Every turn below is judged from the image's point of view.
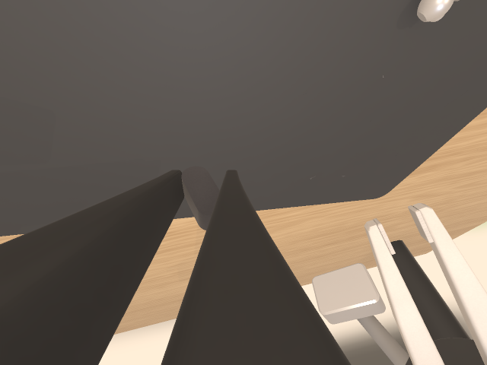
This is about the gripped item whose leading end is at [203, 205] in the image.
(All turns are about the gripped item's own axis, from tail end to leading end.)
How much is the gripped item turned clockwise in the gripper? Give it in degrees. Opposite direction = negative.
-30
